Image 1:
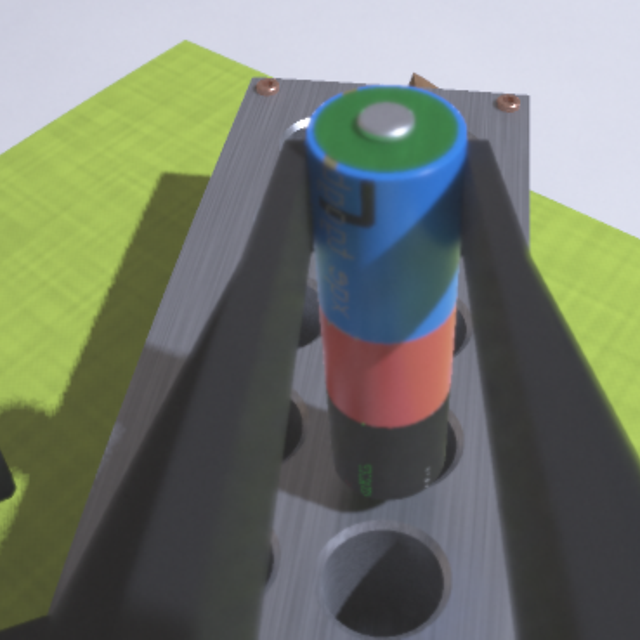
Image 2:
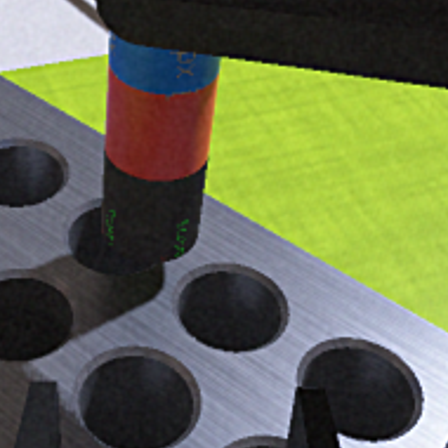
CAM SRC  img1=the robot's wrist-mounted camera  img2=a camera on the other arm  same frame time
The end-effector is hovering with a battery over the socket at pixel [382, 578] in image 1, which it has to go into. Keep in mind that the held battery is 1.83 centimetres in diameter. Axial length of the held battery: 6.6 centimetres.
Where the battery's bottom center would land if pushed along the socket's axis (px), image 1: (388, 479)
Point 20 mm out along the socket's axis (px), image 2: (244, 228)
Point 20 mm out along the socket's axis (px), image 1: (381, 517)
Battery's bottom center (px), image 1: (388, 453)
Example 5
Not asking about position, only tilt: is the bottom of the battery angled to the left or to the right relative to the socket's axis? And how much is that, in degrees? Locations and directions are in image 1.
0°
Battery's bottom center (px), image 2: (149, 229)
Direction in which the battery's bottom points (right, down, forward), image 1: [0.01, 0.78, 0.63]
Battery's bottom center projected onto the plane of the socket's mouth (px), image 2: (146, 258)
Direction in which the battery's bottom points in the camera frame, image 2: [-0.06, 0.77, 0.63]
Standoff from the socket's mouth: 8.0 mm
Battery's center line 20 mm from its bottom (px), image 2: (156, 147)
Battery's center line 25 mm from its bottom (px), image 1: (387, 355)
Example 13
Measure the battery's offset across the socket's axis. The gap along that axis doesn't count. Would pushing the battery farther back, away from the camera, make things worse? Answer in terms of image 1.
Yes
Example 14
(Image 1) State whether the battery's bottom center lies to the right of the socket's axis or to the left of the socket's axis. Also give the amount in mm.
1.0 mm right
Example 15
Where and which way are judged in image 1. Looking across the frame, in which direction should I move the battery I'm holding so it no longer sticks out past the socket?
To the left.
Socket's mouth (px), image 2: (230, 305)
